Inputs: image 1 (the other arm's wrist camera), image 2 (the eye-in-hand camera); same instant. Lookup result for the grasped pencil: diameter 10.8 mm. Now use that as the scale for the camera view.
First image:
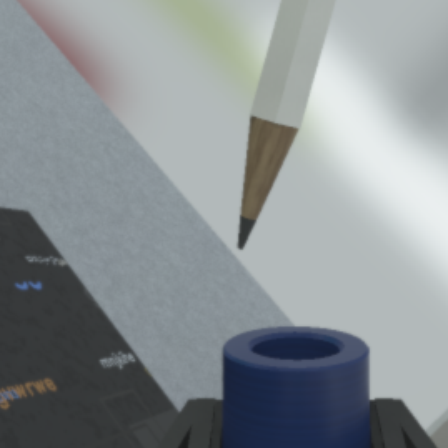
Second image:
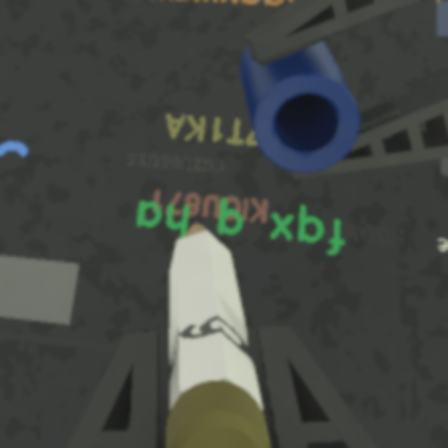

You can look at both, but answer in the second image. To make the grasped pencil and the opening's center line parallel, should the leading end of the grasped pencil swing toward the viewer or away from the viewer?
Toward
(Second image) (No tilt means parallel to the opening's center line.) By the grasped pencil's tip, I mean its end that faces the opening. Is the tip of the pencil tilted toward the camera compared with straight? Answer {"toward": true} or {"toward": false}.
{"toward": false}
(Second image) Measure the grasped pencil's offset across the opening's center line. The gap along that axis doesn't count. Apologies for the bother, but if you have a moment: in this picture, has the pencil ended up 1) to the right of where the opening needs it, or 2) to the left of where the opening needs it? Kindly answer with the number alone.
2
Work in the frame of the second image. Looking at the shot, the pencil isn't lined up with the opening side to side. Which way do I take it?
Right
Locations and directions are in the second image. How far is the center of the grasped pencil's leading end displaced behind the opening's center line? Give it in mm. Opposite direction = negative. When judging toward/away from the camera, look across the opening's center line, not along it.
11.7
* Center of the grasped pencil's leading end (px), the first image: (240, 248)
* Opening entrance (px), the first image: (295, 345)
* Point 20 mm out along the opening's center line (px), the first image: (295, 209)
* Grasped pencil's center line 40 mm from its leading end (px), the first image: (298, 36)
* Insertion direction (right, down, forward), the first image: [0.00, 1.00, -0.02]
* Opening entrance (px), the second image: (306, 124)
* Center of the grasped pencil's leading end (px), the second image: (196, 224)
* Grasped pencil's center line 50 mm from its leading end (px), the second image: (205, 314)
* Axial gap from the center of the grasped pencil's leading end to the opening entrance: 9.8 mm
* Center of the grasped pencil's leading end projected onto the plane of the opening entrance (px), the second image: (194, 199)
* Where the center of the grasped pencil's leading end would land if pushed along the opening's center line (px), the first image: (240, 302)
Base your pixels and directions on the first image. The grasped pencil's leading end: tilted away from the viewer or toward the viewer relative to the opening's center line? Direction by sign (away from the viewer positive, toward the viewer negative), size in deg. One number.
4
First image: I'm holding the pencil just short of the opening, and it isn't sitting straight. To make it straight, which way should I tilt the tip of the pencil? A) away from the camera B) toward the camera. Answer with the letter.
B
